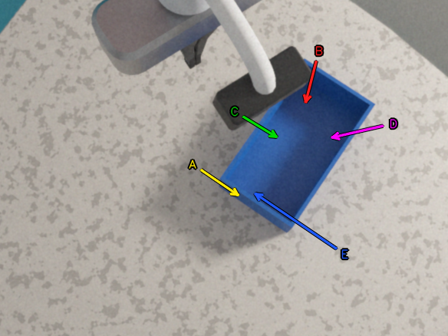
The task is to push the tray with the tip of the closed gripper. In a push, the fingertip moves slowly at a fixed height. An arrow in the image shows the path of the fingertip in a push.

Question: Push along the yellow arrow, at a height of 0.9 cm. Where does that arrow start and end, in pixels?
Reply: From (201, 170) to (237, 194)

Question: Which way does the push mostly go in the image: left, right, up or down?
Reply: right

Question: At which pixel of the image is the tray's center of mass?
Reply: (294, 147)

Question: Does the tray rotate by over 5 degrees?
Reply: Yes.
